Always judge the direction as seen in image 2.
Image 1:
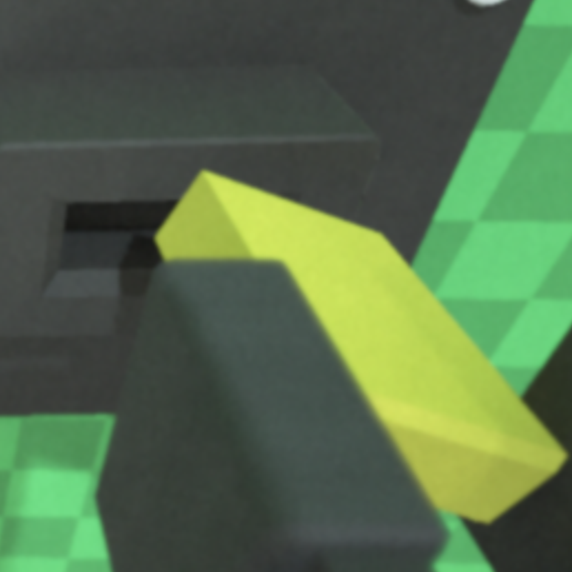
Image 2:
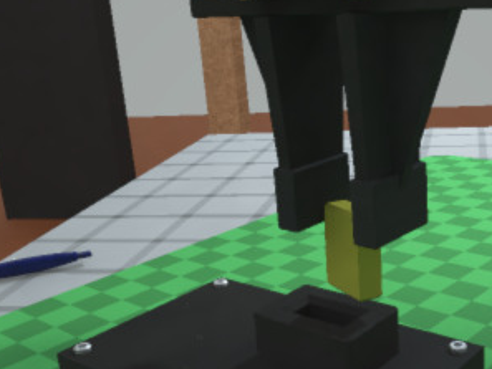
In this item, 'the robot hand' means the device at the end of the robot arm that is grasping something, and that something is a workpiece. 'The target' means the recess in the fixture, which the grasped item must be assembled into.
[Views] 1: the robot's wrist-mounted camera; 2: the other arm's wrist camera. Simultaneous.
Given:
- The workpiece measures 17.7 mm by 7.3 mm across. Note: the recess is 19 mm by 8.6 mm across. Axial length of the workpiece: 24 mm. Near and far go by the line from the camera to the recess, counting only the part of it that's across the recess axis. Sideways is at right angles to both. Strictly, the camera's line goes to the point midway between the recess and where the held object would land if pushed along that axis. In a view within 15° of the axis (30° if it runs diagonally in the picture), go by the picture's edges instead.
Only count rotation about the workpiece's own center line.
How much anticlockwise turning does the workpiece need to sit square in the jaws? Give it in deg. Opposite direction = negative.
21

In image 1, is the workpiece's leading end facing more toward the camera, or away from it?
Away

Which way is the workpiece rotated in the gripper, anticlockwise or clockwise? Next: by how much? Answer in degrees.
Clockwise, 21 deg

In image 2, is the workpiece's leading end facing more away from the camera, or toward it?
Away
